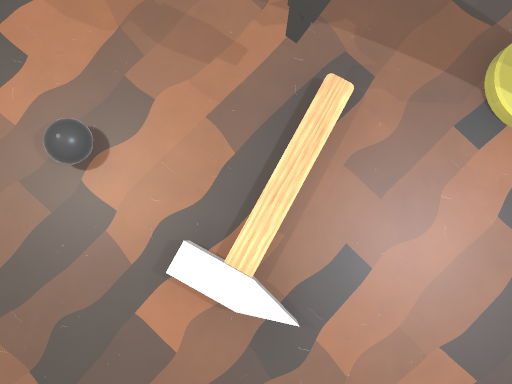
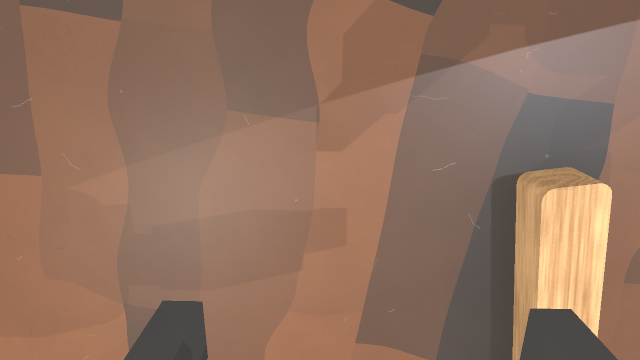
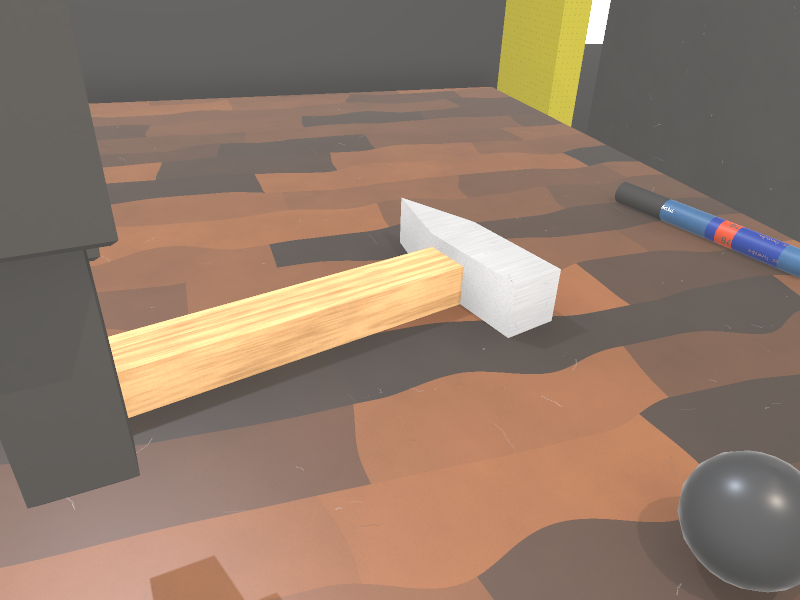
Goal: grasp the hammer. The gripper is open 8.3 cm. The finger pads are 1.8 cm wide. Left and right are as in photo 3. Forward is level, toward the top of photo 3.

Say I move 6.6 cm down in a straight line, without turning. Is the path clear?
Yes.
